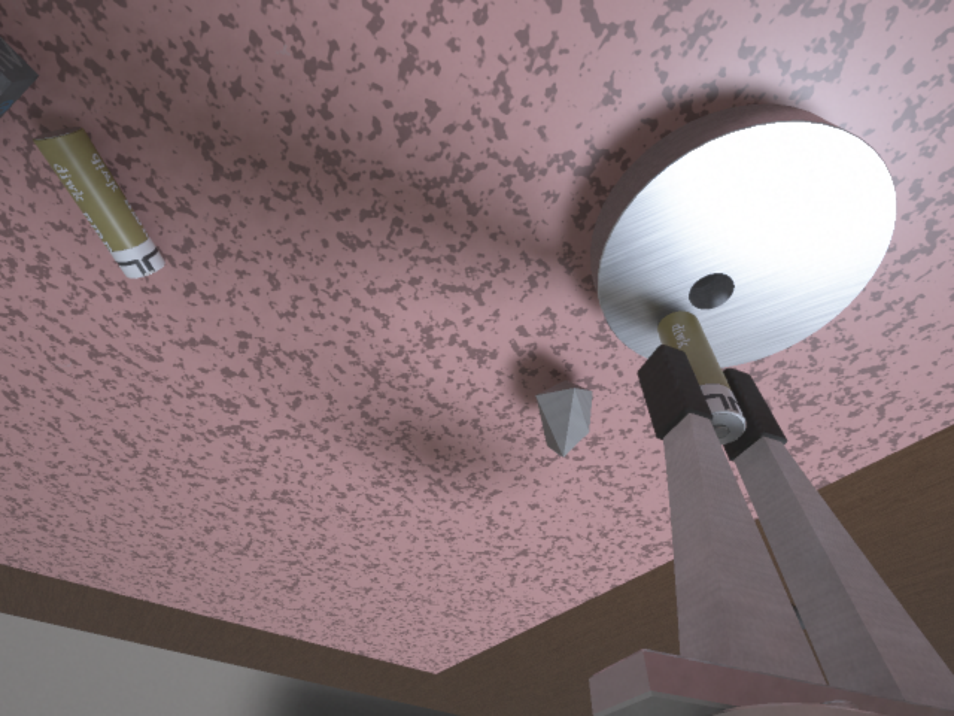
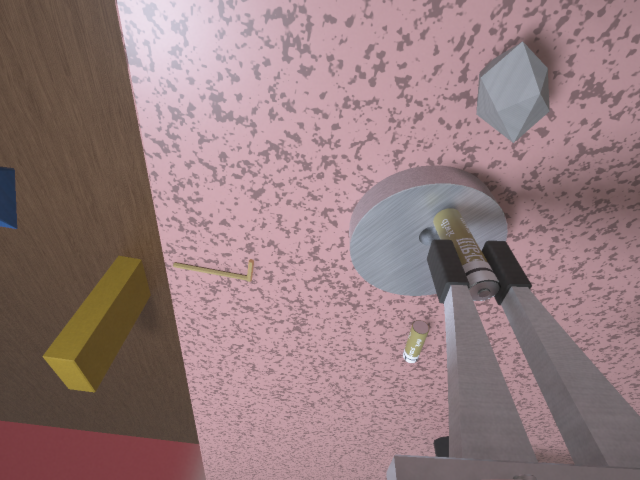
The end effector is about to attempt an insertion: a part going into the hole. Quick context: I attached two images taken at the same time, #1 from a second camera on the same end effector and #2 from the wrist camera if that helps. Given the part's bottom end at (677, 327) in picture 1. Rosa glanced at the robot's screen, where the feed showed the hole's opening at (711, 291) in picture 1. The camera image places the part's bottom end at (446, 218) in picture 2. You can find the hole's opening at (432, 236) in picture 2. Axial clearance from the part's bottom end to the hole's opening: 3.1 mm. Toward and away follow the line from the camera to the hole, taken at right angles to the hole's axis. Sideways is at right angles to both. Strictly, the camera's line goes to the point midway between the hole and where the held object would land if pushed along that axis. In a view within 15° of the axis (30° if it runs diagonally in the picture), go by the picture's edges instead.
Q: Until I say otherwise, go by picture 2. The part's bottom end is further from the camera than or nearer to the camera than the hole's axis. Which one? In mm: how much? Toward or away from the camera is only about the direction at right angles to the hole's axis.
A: nearer, 12.1 mm

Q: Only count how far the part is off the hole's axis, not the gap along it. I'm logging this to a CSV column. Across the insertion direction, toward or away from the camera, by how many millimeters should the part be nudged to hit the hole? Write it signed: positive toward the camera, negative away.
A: -12.1

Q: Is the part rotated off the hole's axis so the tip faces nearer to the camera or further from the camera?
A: nearer

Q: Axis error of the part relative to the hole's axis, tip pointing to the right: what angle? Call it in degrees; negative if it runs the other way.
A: -3

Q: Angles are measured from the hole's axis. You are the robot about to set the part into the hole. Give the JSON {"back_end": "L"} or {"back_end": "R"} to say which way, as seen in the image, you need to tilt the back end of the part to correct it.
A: {"back_end": "L"}
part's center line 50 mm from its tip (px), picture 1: (718, 429)
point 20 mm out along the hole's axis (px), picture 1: (732, 326)
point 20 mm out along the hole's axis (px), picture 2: (440, 260)
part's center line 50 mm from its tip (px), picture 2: (483, 291)
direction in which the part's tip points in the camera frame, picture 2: [-0.01, -0.67, 0.74]
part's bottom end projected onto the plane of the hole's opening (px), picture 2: (445, 215)
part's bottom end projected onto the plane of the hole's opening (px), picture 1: (675, 321)
